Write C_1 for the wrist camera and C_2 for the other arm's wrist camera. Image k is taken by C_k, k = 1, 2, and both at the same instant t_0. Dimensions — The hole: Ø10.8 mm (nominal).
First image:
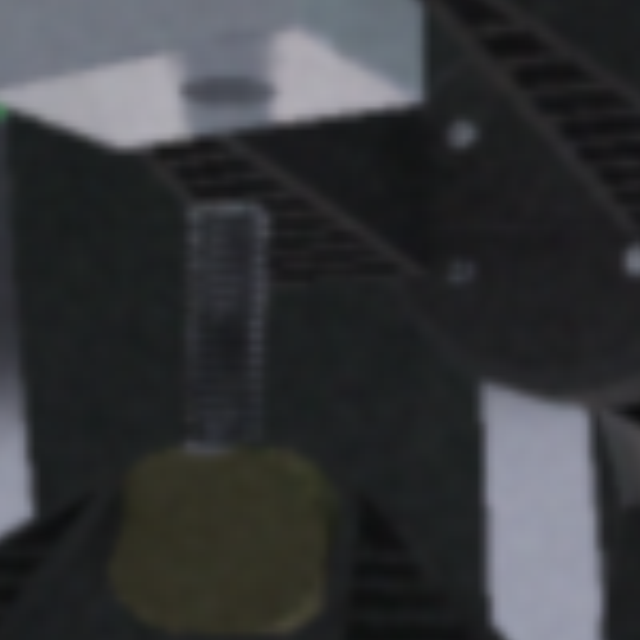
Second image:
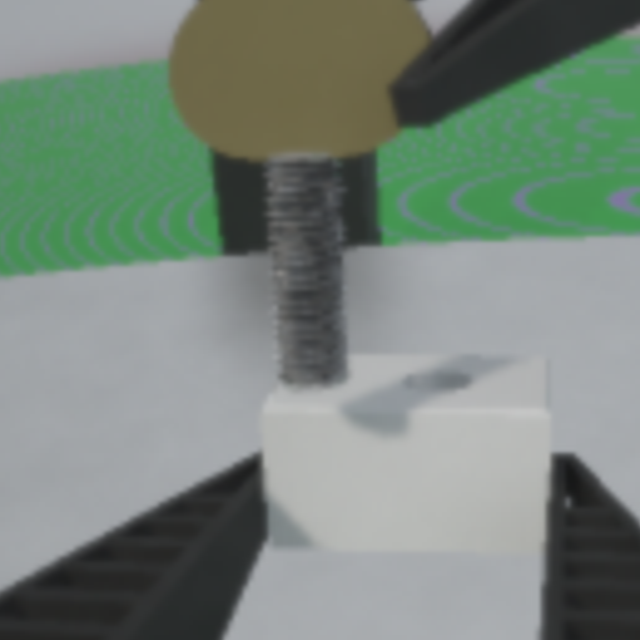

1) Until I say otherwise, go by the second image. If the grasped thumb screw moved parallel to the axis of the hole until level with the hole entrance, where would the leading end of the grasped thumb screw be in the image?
[315, 432]
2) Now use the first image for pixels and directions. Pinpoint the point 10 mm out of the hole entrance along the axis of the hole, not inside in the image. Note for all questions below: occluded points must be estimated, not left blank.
[225, 180]
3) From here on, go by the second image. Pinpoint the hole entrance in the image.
[437, 380]
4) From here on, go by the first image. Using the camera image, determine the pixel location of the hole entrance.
[228, 92]
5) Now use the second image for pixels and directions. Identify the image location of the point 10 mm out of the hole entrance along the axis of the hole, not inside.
[437, 316]
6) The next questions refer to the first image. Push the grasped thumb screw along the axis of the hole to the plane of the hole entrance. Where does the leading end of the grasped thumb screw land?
[230, 157]
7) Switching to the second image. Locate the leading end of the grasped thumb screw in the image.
[313, 380]
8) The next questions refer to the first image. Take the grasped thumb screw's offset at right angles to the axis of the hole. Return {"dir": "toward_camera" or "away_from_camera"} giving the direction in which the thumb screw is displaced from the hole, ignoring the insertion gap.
{"dir": "away_from_camera"}
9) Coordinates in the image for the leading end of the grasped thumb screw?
[228, 213]
